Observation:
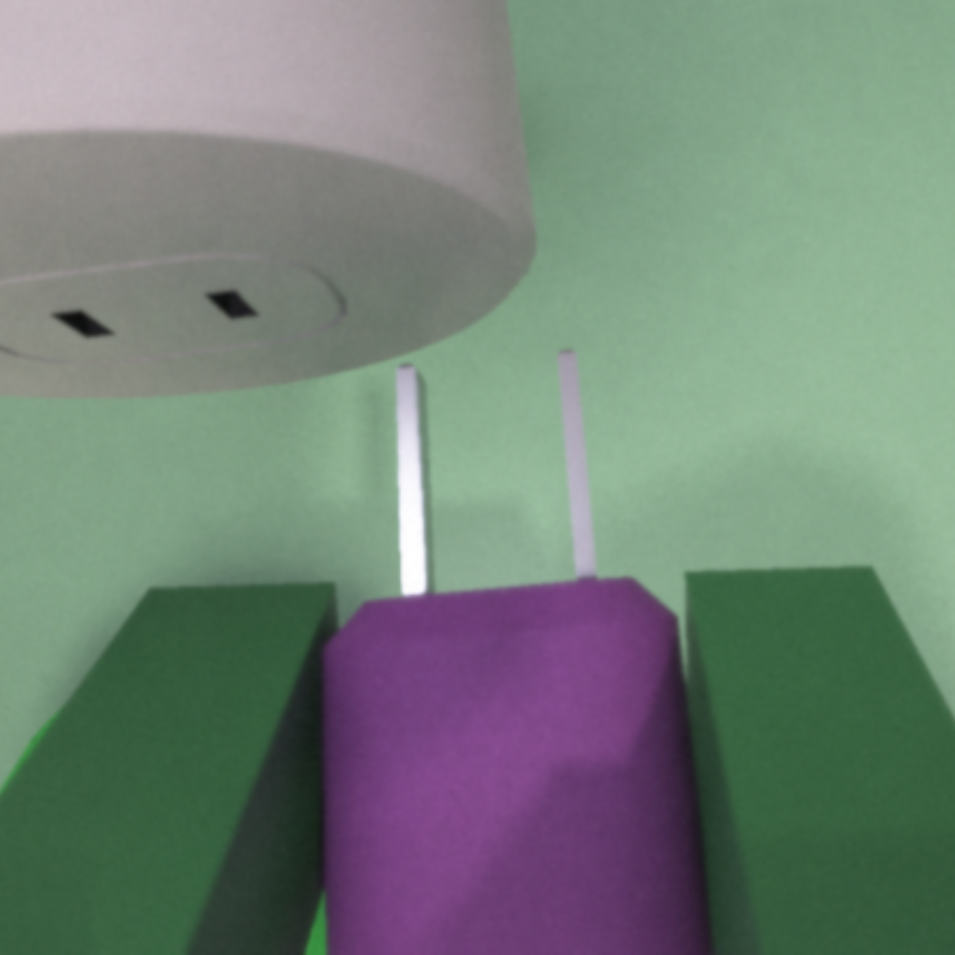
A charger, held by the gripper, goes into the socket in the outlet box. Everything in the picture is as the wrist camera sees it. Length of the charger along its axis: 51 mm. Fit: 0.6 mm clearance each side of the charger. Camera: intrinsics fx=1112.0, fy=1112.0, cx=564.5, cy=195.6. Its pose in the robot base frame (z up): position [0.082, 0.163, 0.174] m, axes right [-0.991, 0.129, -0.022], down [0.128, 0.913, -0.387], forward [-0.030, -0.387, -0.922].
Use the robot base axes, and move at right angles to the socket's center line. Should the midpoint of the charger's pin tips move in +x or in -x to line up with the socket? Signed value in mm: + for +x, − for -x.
+28
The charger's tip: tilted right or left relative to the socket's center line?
Right
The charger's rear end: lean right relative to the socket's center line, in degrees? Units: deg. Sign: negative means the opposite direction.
-2.0
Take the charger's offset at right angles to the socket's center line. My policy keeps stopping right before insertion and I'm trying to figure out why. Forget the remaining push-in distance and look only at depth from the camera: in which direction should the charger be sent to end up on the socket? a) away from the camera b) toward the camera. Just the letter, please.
a
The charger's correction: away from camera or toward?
Away from the camera.
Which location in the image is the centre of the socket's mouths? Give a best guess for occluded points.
[158, 314]
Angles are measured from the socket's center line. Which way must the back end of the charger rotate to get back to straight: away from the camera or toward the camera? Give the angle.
Toward the camera, 2.5°
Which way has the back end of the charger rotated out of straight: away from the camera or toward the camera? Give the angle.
Away from the camera, 2.5°
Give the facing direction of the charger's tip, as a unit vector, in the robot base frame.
[-0.04, -1.00, 0.04]
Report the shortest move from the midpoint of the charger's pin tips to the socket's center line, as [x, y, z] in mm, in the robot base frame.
[27.8, 0.0, -2.4]
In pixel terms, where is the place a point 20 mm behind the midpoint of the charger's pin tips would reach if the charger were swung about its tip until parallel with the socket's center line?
[517, 625]
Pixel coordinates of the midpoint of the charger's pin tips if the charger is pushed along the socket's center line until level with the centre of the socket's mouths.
[478, 263]
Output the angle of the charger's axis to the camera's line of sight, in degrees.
77.5
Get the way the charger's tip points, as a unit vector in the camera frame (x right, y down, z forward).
[-0.09, -0.93, 0.35]
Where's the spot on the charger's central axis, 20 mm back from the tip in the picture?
[505, 626]
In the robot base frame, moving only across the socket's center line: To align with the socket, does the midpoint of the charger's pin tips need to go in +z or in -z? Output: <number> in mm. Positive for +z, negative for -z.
-2
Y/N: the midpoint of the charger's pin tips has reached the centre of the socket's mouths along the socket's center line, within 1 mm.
No
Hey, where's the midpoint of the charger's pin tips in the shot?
[489, 364]
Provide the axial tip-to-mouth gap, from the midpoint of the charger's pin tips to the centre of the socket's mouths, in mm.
9
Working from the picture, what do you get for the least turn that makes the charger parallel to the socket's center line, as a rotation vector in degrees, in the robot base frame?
[2, 0, 3]
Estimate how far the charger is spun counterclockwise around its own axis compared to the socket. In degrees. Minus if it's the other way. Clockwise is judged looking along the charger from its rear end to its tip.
+0.1
